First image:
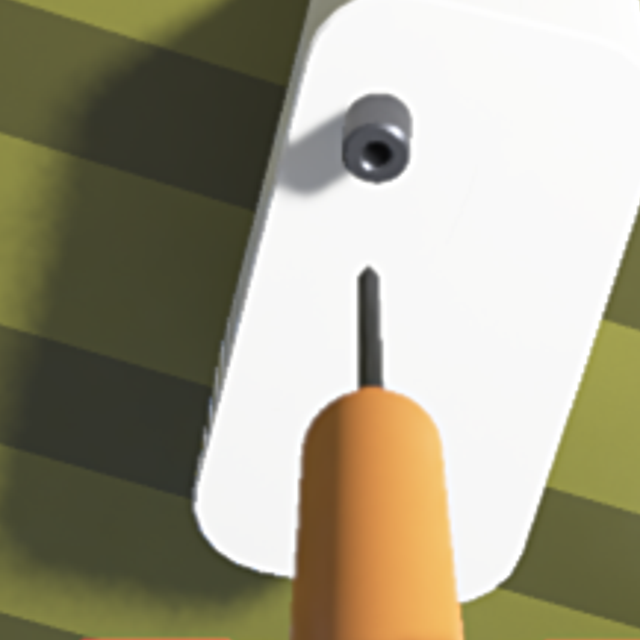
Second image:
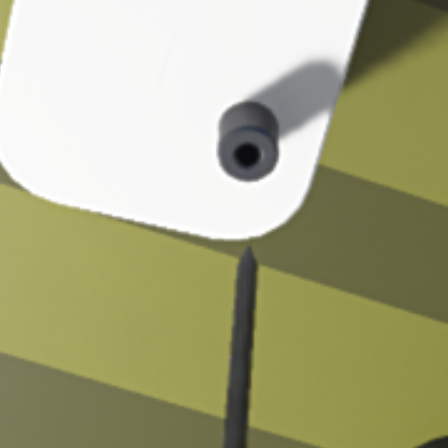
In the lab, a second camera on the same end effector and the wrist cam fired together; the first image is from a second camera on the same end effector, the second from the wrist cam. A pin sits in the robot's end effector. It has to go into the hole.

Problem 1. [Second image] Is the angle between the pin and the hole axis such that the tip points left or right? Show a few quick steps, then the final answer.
Tip at (249, 246)
20 mm back along its center line: (238, 399)
If it were straight, that would be at (250, 366)
The difference has a component of 12.5 px left
At about 12.37 px/mm, that's 12.5 / 12.37 = 1.0 mm
Its rear end leans asin(1.0 / 20) = 3° that way, so its tip points right
Final answer: Right
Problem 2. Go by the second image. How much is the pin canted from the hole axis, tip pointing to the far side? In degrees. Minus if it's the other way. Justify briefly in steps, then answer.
If it were straight, the pin would be seen about 29° from end-on
It's seen about 39° from end-on
Its rear end leans 39 - 29 = 10° to the far side, so its tip points to the near side
Final answer: -10
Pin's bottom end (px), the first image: (368, 266)
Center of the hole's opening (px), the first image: (376, 155)
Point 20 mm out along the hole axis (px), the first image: (367, 272)
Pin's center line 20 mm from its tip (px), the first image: (370, 372)
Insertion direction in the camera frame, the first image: [-0.01, -0.34, 0.94]
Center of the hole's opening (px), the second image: (248, 156)
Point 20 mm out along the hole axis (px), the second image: (249, 249)
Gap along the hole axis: 19.2 mm
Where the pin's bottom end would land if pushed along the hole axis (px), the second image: (248, 156)
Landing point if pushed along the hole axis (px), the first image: (376, 154)
